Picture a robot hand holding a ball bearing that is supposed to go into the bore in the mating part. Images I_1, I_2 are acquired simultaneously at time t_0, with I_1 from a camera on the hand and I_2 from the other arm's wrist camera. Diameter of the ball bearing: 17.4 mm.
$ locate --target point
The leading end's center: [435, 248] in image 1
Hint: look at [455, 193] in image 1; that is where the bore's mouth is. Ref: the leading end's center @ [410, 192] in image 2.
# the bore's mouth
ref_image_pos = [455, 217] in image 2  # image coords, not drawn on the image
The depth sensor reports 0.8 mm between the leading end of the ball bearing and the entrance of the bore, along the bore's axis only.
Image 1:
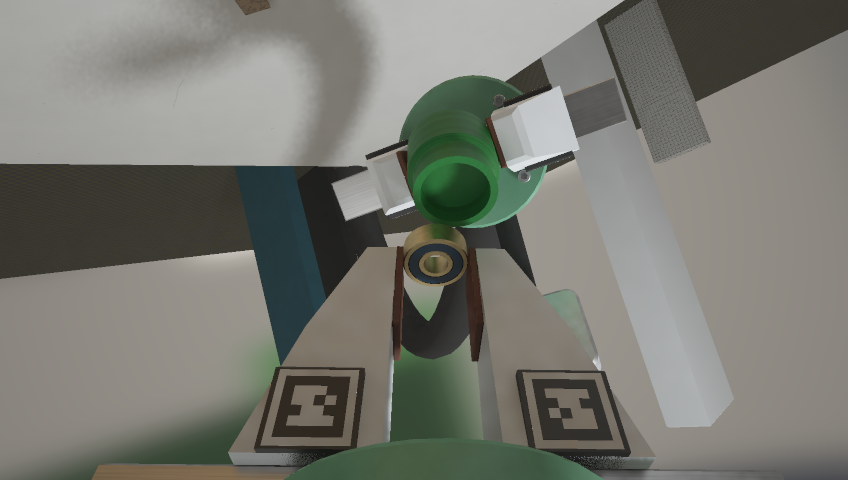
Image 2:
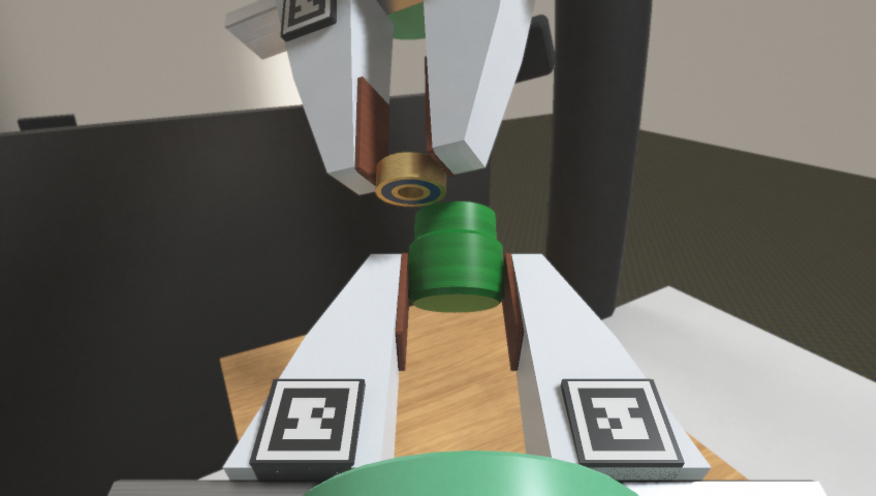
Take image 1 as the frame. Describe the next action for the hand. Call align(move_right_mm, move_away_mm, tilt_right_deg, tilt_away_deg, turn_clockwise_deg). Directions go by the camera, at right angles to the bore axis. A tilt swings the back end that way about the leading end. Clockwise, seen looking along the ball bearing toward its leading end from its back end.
align(6.6, -17.0, 0, 0, 0)
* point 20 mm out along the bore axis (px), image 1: [461, 244]
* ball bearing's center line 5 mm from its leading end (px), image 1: [435, 260]
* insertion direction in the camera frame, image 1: [-0.02, -0.64, 0.77]
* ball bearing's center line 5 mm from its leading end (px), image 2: [411, 174]
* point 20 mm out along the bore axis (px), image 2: [454, 152]
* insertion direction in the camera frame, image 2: [0.00, 0.95, -0.32]
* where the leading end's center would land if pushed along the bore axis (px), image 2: [410, 195]
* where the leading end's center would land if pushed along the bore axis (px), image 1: [434, 246]
